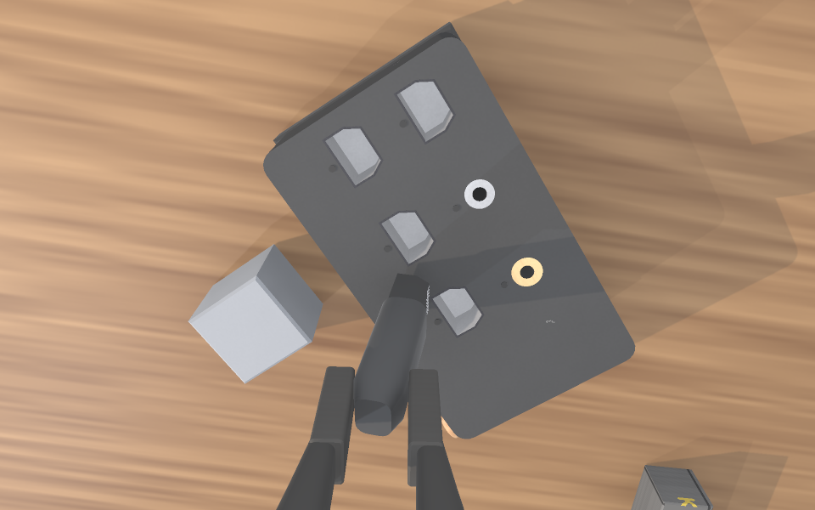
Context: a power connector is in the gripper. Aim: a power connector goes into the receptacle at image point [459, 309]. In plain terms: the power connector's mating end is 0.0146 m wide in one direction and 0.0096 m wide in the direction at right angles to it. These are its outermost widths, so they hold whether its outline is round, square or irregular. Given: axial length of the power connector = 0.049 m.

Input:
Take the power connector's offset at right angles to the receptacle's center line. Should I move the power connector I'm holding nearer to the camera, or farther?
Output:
I should move it farther.
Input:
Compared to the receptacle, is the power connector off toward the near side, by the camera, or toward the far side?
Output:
Toward the near side, 7.7 mm.
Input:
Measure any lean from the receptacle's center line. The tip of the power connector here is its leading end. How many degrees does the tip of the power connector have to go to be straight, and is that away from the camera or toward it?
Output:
12.3°, away from the camera
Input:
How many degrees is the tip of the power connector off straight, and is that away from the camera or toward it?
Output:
12.3°, toward the camera
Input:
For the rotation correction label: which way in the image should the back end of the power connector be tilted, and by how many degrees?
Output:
Right, 12.8°
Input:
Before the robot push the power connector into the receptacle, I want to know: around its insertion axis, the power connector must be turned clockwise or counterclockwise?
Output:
Counterclockwise
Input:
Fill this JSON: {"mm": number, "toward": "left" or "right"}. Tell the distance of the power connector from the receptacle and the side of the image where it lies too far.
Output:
{"mm": 13.5, "toward": "left"}
